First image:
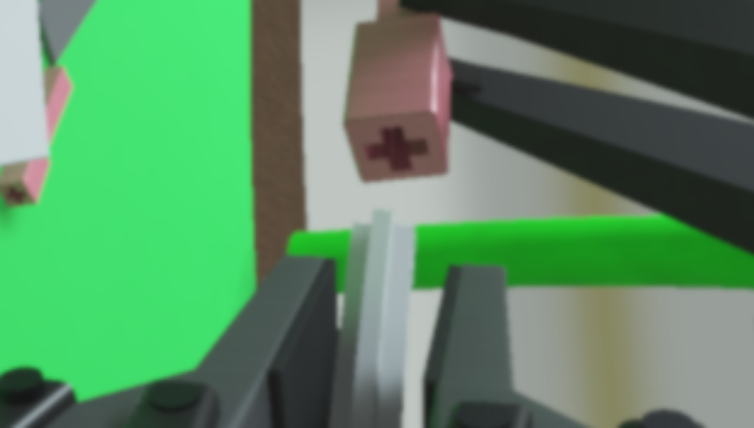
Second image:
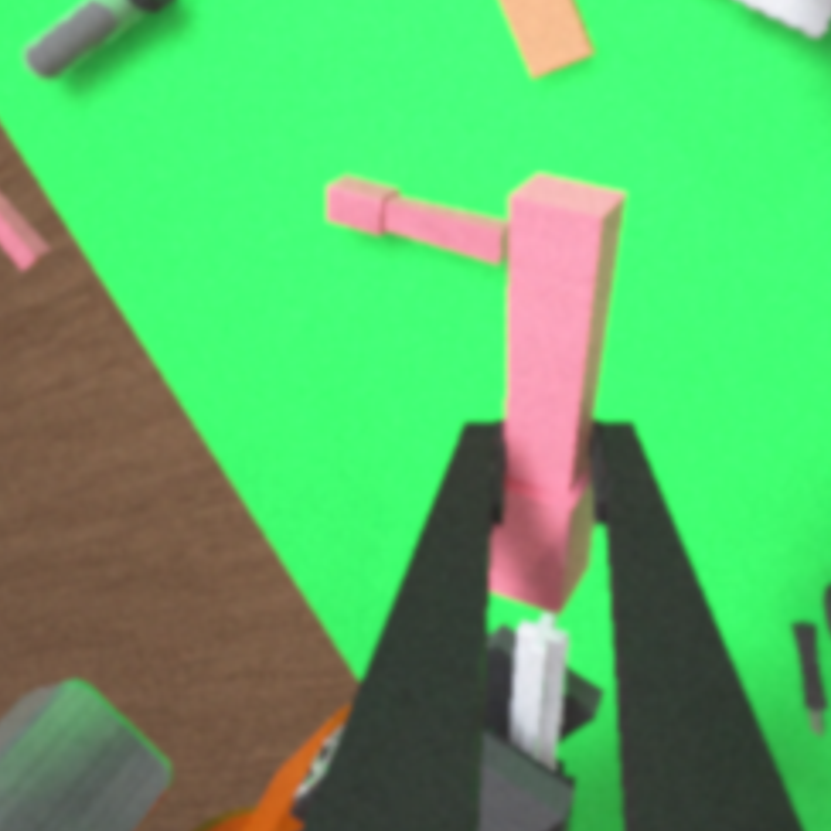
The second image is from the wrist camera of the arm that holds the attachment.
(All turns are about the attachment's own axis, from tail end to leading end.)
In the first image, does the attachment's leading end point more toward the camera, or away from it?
Toward
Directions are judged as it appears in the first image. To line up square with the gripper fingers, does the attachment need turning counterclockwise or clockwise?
Clockwise
